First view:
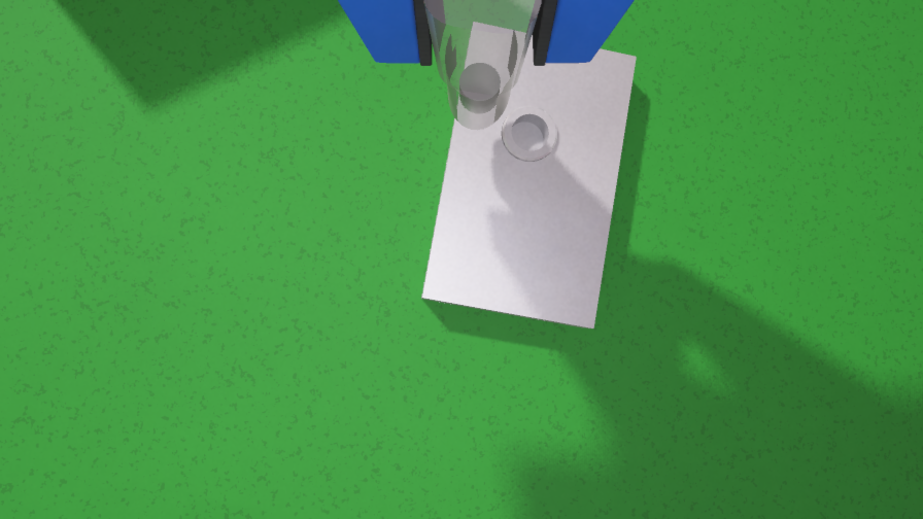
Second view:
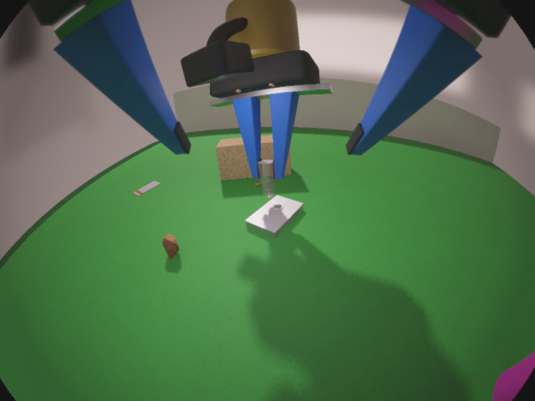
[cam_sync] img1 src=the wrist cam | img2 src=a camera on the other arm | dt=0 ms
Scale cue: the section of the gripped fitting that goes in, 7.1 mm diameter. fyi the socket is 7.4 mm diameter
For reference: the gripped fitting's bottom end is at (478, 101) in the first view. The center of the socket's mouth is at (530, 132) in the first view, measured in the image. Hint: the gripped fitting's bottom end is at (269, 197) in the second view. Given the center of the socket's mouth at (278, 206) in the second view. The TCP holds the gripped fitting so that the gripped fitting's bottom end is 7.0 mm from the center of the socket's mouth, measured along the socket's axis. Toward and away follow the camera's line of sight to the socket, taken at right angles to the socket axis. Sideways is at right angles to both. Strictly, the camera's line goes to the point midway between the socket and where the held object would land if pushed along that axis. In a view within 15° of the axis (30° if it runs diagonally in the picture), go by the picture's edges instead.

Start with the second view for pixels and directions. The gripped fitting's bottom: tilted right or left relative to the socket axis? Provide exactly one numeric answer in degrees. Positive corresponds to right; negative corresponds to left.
3

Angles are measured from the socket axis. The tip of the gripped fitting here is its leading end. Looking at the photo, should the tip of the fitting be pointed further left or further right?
It should be pointed further left.

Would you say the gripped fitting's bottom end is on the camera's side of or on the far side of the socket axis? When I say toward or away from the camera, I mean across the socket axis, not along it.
far side

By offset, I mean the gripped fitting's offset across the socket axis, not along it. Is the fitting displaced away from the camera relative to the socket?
Yes

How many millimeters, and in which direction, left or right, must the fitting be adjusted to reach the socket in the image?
8.5 mm, right

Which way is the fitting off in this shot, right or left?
It's off to the left.

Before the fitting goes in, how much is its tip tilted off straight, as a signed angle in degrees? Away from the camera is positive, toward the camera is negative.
-7°

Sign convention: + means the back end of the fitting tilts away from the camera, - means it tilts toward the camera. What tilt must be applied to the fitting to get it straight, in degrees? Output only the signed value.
-7
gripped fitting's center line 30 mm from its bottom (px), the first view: (483, 10)
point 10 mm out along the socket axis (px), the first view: (541, 116)
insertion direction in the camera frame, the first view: [-0.09, 0.09, 0.99]
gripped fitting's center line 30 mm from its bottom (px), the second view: (267, 169)
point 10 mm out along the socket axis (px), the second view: (278, 198)
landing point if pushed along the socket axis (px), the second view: (270, 202)
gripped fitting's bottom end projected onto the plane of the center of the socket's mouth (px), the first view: (474, 113)
